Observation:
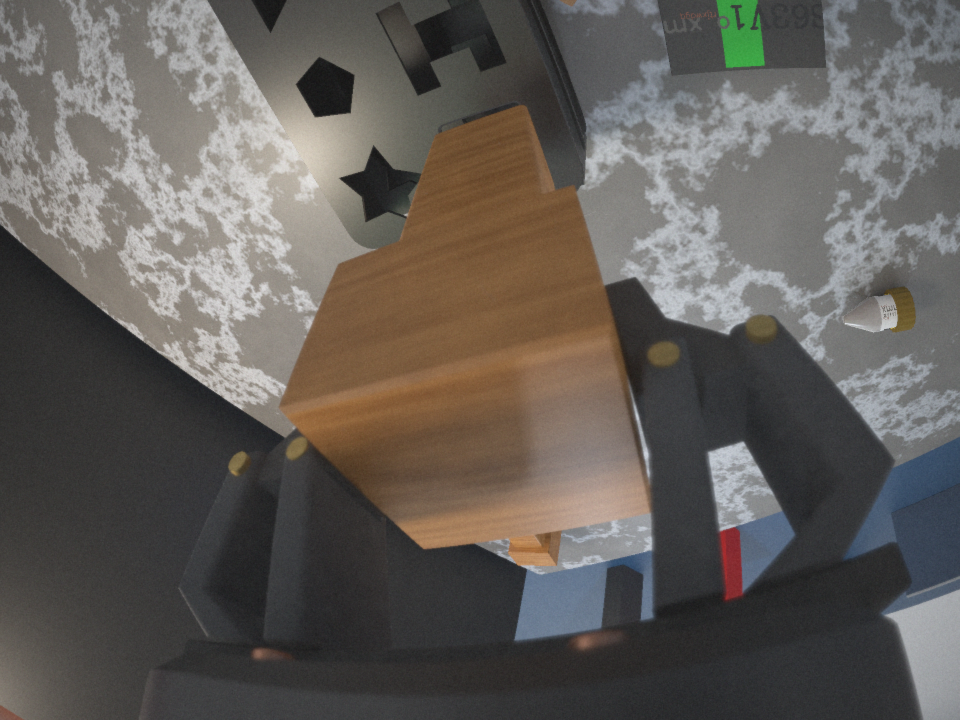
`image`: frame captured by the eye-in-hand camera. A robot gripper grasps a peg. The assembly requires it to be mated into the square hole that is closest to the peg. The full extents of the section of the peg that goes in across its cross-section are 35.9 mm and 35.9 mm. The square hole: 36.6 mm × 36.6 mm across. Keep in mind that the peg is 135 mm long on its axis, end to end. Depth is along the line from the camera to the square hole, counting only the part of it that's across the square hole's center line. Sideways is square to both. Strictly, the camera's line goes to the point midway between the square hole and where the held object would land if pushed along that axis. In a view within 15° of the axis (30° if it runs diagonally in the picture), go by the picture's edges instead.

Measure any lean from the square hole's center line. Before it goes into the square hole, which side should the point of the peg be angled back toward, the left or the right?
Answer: It should be angled back toward the right.
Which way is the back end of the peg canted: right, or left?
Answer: It's canted right.
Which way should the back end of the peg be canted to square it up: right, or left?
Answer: It should be canted left.
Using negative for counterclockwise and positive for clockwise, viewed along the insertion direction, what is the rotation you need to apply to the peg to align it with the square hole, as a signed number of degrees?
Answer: -2°
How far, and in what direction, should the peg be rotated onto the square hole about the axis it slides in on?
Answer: 2 degrees counterclockwise
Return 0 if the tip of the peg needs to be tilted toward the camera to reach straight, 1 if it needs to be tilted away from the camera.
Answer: 0
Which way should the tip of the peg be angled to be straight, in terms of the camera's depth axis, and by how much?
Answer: Toward the camera, 6°
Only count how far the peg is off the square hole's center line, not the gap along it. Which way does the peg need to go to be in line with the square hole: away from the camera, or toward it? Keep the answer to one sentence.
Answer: It needs to go away from the camera.
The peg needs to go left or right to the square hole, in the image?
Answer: Left
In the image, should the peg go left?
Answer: Yes
